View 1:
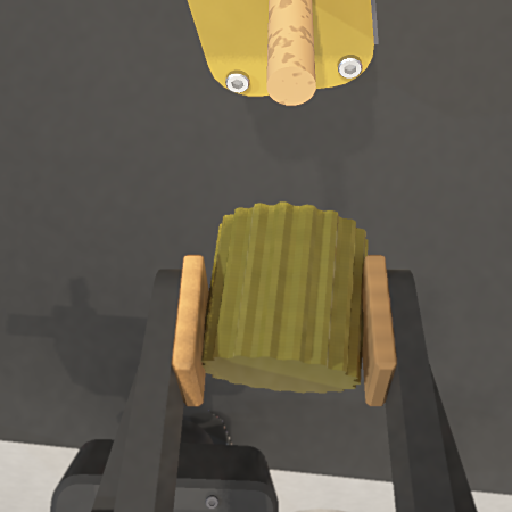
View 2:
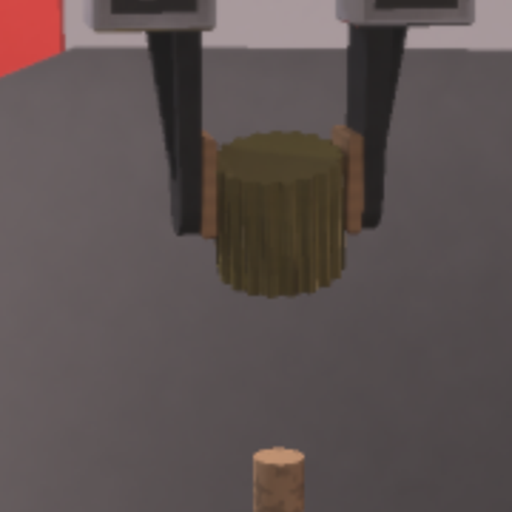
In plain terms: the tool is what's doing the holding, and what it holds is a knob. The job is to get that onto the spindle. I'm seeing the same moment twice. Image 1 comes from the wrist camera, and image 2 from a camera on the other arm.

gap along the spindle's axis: 29.3 mm
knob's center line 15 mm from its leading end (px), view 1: [281, 351]
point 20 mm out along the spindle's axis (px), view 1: [292, 181]
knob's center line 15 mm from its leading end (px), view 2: [277, 175]
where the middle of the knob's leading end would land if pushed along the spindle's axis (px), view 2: [279, 456]
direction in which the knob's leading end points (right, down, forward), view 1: [0.10, -0.90, 0.42]

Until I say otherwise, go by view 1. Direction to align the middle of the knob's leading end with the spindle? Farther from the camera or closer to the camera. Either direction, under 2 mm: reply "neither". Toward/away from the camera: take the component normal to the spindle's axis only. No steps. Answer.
neither
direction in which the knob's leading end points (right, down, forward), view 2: [0.07, 0.86, 0.51]
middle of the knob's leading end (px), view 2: [281, 268]
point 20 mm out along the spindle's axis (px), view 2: [280, 329]
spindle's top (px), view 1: [291, 86]
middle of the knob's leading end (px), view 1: [293, 235]

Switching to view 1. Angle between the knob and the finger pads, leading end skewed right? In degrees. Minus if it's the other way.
5.8

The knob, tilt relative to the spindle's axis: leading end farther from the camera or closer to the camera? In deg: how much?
closer, 14.1 deg

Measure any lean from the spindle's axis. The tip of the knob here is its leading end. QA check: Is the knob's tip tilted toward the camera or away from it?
The tip is tilted 14.1° toward the camera.
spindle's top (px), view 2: [279, 456]
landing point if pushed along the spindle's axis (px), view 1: [291, 86]

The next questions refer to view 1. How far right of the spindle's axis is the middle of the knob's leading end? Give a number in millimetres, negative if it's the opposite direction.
0.1

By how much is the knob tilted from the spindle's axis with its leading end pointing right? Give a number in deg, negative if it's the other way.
6.1

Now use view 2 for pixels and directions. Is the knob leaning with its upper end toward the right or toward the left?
Its upper end is leaning toward the left.

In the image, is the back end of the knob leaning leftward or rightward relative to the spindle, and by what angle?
Leftward, 2.8°
